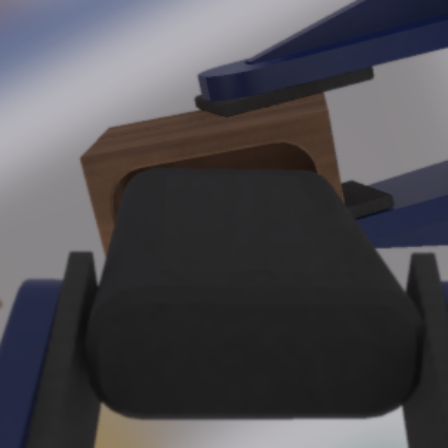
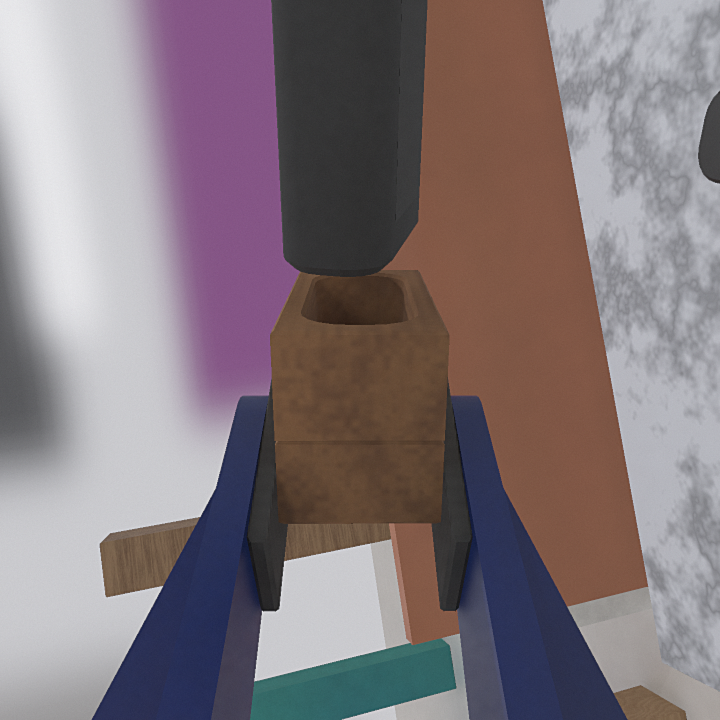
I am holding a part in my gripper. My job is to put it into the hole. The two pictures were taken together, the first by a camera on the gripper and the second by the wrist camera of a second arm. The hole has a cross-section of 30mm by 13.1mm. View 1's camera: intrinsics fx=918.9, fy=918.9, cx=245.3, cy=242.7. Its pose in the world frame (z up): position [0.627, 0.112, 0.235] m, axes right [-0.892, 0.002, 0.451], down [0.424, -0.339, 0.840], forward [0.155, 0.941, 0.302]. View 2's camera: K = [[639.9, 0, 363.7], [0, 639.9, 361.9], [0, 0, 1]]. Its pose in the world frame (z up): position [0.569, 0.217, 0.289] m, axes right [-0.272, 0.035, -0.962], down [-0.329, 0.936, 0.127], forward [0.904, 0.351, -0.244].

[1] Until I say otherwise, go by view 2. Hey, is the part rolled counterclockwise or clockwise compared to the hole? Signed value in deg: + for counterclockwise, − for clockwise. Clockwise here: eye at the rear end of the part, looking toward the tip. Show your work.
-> Across its tip, its midline runs from x=319, y=242 to x=397, y=247
Matched to the hole, that would run from x=317, y=244 to x=398, y=244
So it's rolled about 13° clockwise
Answer: -13
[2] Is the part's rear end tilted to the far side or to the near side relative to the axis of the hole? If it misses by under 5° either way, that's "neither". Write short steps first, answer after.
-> If it were straight, the part would be seen about 82° from end-on
It's seen about 75° from end-on
Its rear end leans 82 - 75 = 7° to the near side, so its tip points to the far side
Answer: Near side
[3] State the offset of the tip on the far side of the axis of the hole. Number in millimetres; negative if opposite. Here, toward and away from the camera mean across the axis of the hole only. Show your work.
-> View 2: tip at x=358, y=244, hole at x=359, y=294
View 1: tip at x=229, y=211, hole at x=216, y=199
Let g be the gap along the axis, d the offset away from view 2's camera, and s the offset to the right in view 2
s ≈ -0.2 mm
In view 2 it looks 6.2 mm out along the axis: 0.98 g + 0.22 d = 6.2
In view 1 it looks 2.2 mm across the axis (right is positive): -0.89 d - 0.45 s = 2.2
Solving: g = 6.9 mm, d = -2.4 mm
Answer: -2.4
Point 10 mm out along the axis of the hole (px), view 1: x=210, y=219
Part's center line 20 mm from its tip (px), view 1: x=238, y=255
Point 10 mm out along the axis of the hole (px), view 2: x=359, y=217
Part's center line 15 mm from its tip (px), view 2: x=358, y=117
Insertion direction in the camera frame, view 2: [0.00, 0.95, 0.32]
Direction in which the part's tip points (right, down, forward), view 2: [-0.01, 0.91, 0.42]
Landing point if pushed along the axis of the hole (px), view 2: x=358, y=298
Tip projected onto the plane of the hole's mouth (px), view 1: x=232, y=198
